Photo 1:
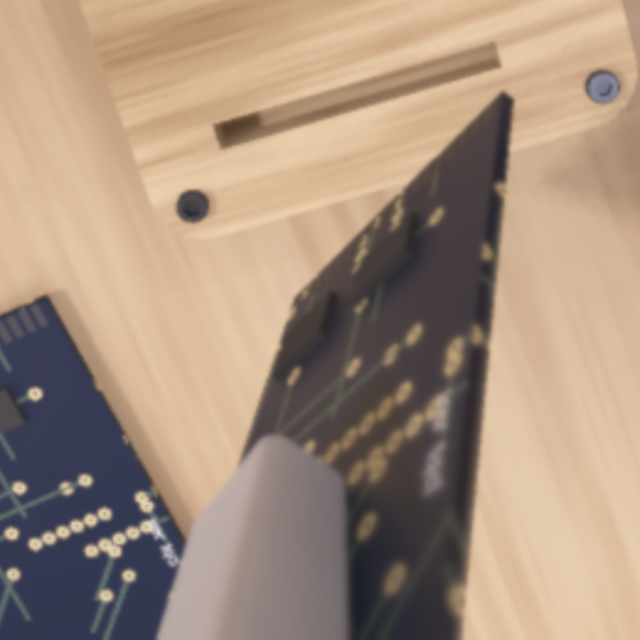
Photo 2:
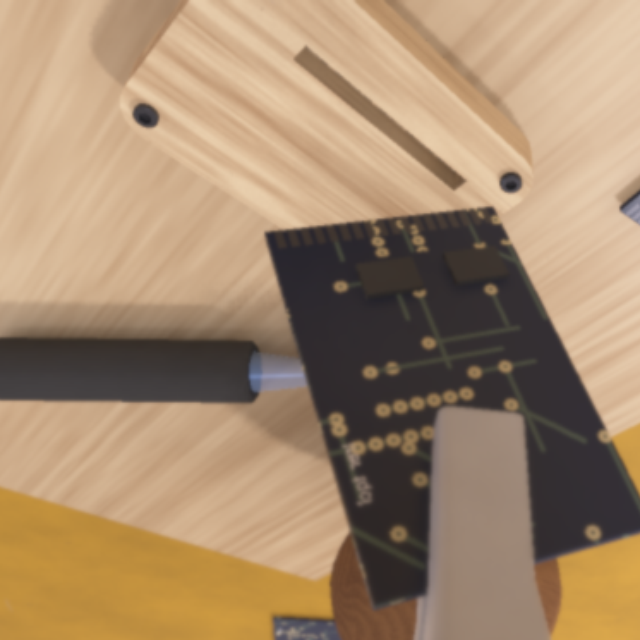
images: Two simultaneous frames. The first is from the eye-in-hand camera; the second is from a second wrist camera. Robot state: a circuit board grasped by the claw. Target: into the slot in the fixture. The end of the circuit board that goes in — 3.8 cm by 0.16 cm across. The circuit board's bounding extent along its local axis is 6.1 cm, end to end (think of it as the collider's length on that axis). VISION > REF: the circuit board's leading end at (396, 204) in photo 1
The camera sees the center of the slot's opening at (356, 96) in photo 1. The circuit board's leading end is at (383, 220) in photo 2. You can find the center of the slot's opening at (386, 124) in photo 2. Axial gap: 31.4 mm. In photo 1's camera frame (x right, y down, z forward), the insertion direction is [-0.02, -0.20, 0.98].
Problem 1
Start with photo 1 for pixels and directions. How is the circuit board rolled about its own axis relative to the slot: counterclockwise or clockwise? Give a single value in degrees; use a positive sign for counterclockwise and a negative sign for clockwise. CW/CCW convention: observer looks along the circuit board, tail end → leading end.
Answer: 36
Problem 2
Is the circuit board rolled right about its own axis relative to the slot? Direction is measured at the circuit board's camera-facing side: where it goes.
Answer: no
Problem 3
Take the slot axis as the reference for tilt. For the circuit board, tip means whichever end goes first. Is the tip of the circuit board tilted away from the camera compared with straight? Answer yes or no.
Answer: no
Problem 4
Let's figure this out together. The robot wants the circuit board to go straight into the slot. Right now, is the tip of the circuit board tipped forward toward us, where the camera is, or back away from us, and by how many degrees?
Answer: Forward toward us, 14 degrees.
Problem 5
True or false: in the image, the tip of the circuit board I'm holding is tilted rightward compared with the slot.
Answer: True
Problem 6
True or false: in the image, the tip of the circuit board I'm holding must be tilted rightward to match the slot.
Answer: False
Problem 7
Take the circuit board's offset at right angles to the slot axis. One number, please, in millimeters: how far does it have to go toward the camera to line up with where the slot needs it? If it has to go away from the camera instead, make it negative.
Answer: +4.4 mm
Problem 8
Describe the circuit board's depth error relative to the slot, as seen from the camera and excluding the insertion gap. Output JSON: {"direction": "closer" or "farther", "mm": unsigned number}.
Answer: {"direction": "farther", "mm": 4.4}
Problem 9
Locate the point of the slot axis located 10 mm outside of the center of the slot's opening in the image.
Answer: (359, 116)
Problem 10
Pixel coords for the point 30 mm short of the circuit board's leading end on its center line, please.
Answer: (345, 413)
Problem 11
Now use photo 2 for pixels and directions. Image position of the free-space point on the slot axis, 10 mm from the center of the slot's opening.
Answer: (383, 159)
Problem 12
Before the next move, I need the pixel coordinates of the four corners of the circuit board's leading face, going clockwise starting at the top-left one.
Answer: (264, 230), (492, 205), (490, 212), (264, 238)
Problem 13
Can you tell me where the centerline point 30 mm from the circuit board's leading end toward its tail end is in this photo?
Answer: (443, 368)
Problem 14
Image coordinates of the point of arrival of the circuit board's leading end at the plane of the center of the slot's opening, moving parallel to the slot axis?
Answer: (394, 102)
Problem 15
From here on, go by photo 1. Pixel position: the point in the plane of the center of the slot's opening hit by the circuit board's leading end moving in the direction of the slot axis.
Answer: (381, 123)
